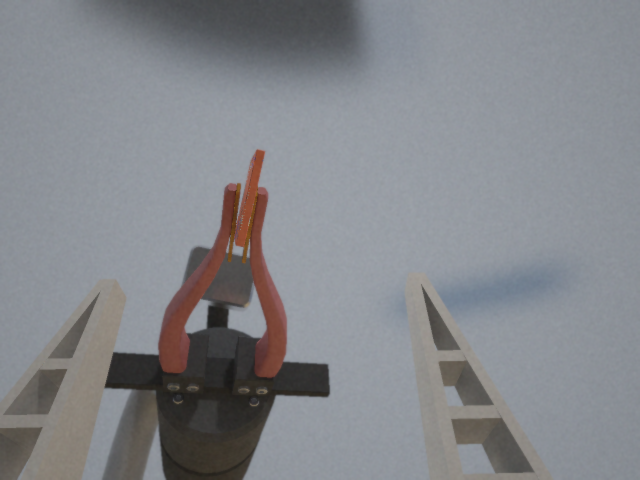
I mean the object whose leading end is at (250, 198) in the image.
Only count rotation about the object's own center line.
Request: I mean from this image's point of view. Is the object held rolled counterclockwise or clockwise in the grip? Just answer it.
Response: Clockwise
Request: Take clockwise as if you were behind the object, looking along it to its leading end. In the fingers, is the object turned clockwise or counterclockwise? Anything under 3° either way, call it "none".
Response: Counterclockwise
